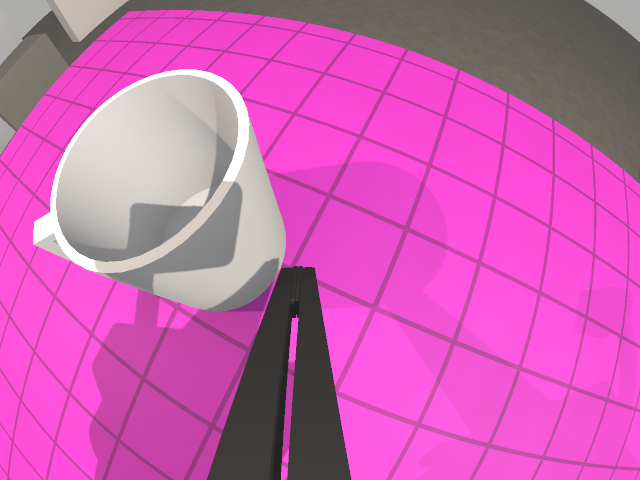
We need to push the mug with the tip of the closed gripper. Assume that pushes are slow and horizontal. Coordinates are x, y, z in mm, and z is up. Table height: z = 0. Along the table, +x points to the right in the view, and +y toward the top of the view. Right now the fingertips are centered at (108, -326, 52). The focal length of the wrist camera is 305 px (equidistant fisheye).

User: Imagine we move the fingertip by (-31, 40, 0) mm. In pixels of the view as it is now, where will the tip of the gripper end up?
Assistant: (234, 189)

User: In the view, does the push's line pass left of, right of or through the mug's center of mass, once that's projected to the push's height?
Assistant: Right of it

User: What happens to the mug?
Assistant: It slides, and turns counterclockwise by about 25° (seen from above).
